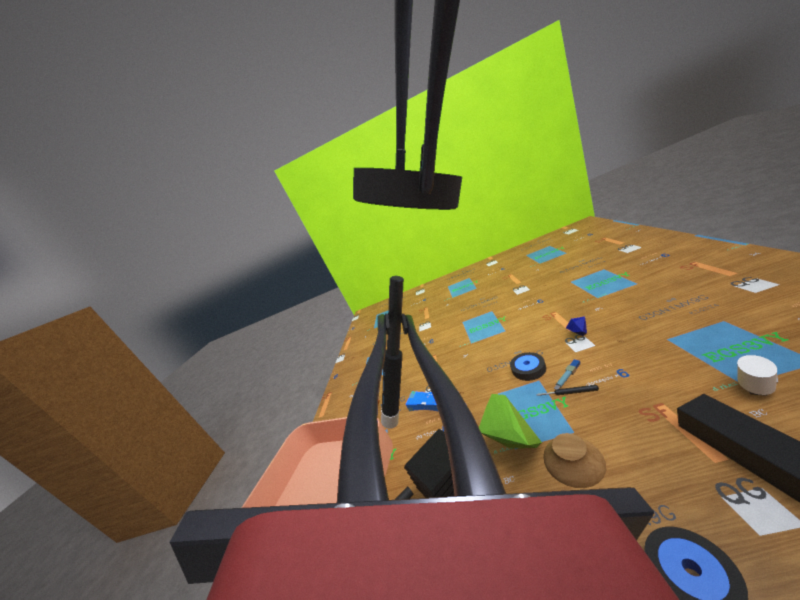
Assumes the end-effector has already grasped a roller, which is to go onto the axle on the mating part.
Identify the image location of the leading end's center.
(405, 204)

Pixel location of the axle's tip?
(396, 277)

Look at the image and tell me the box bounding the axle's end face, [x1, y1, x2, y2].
[390, 275, 402, 280]

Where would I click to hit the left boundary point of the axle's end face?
(390, 277)

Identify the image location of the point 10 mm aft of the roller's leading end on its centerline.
(407, 179)

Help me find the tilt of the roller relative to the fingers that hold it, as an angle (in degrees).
4°

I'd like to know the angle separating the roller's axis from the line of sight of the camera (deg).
87°

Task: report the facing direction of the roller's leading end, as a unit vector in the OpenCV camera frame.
[-0.08, 0.92, 0.37]

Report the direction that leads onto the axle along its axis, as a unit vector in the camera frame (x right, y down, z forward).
[-0.05, 0.90, 0.43]

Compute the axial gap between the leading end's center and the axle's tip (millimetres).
35.2 mm

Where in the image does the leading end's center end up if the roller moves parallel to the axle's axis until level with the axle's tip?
(401, 277)

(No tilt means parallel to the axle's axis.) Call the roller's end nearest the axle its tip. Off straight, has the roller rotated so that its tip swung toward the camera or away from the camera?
Toward the camera

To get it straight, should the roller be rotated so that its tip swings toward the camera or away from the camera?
Away from the camera

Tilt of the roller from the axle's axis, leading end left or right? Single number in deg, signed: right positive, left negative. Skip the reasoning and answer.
-1

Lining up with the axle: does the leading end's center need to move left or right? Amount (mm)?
Left, 2.3 mm

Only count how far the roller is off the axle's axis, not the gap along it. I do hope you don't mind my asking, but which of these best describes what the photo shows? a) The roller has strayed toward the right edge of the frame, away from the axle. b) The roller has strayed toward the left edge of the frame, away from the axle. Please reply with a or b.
a

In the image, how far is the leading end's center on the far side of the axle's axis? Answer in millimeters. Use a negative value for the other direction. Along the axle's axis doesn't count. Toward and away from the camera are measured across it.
0.4

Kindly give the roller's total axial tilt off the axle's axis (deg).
4°
